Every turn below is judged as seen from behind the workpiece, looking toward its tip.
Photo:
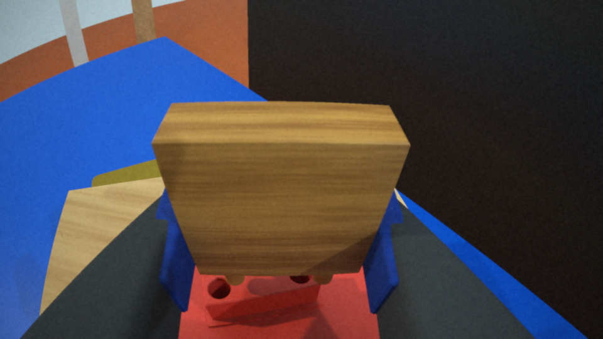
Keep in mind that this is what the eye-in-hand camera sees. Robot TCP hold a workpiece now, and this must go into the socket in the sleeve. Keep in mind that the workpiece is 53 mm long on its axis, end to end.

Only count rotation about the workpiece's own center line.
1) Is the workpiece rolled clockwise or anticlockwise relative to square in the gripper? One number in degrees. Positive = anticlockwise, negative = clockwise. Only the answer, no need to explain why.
1

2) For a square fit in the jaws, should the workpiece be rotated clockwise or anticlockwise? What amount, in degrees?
clockwise, 1°
